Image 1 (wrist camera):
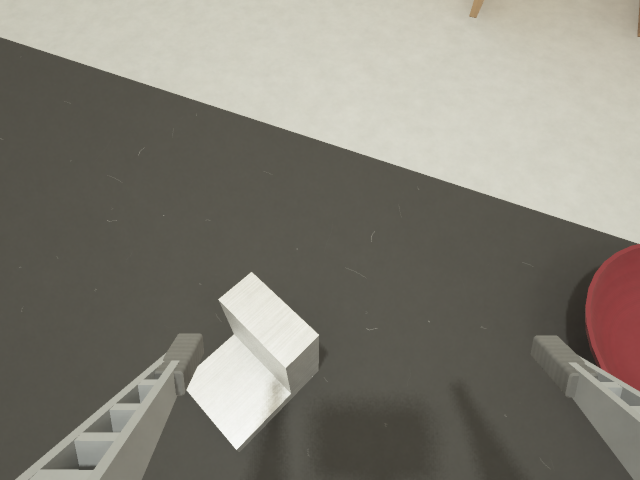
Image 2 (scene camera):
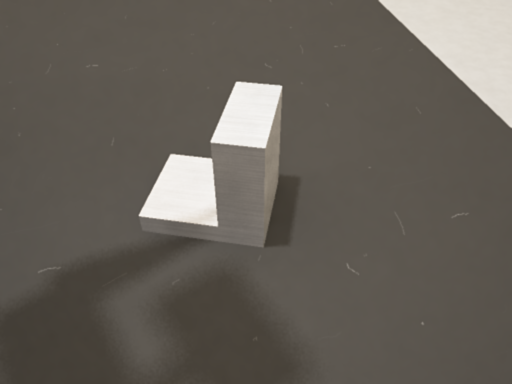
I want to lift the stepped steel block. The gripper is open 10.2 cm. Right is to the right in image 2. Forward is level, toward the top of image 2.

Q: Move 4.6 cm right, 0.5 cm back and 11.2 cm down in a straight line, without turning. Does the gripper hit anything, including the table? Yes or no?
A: Yes
